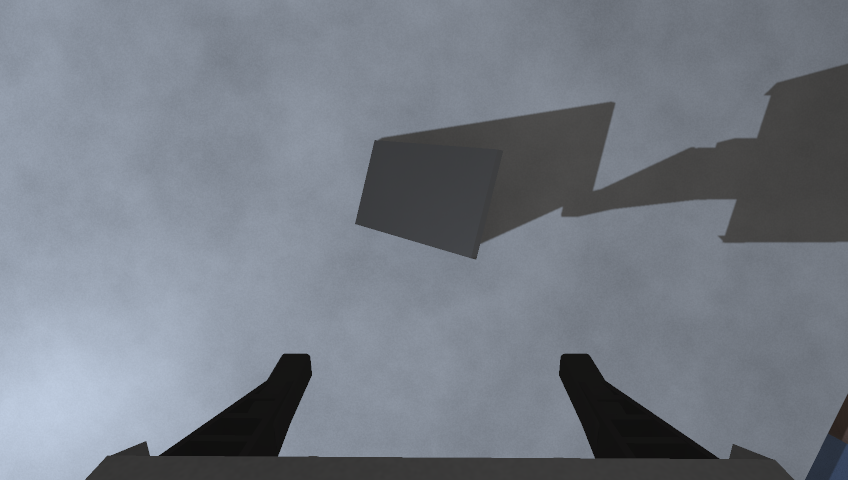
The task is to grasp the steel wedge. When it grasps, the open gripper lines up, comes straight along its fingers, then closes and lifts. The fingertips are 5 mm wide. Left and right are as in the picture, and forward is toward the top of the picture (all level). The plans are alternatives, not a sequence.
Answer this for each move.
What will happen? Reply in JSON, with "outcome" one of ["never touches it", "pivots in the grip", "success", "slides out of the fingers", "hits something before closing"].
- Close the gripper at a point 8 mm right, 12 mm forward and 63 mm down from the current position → {"outcome": "never touches it"}
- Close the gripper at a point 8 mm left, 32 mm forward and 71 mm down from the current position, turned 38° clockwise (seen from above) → {"outcome": "slides out of the fingers"}
